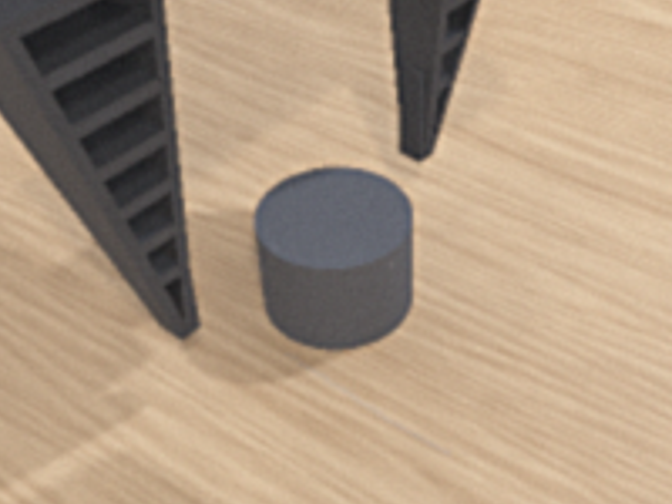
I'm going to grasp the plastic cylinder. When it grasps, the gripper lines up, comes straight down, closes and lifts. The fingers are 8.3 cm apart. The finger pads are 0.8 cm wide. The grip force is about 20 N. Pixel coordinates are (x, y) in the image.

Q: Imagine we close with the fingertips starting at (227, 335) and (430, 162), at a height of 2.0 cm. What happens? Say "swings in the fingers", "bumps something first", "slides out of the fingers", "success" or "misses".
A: success
